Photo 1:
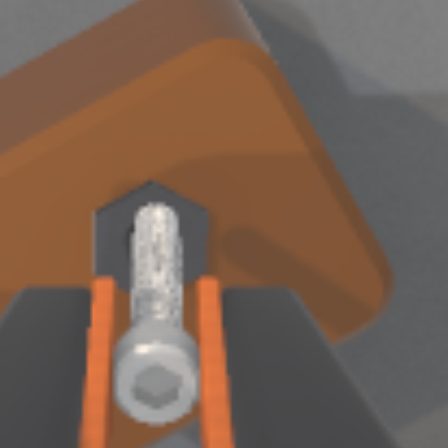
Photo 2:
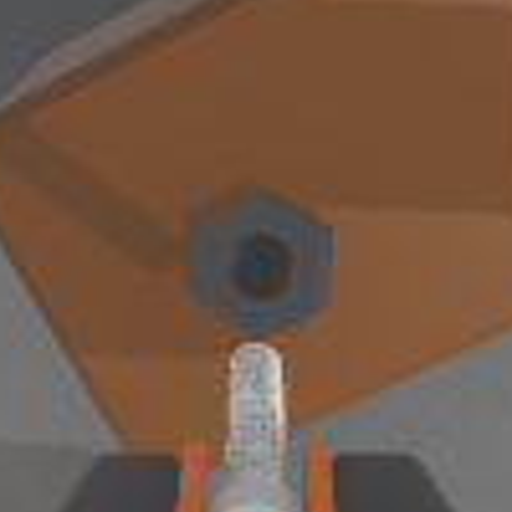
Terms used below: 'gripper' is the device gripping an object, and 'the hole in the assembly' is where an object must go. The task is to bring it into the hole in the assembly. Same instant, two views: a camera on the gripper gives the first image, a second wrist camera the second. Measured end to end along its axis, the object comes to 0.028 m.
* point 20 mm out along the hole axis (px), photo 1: (175, 349)
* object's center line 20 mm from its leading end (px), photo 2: (256, 492)
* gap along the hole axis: 7.1 mm
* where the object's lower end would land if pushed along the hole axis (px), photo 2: (265, 330)

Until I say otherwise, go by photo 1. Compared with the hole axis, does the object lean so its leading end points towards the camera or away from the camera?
away

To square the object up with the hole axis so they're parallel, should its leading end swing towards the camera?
yes
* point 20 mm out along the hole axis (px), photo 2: (233, 367)
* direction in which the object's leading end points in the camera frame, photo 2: [0.00, -0.25, 0.97]

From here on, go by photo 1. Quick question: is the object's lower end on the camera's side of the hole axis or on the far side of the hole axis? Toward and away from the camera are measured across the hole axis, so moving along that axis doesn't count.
camera's side

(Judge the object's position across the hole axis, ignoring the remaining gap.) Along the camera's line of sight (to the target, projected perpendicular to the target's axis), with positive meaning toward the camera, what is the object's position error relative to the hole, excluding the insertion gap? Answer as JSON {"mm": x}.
{"mm": 5.1}
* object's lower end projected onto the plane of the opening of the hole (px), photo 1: (148, 192)
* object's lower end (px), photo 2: (256, 366)
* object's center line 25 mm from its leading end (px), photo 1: (156, 364)

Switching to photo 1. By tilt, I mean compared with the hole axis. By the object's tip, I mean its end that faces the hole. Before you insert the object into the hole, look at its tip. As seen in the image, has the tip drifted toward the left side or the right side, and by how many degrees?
The right side, 5 degrees

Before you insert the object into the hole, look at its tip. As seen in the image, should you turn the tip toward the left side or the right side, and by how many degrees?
The left side, 5 degrees
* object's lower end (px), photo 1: (156, 223)
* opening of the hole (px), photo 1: (151, 244)
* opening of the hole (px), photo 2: (262, 267)
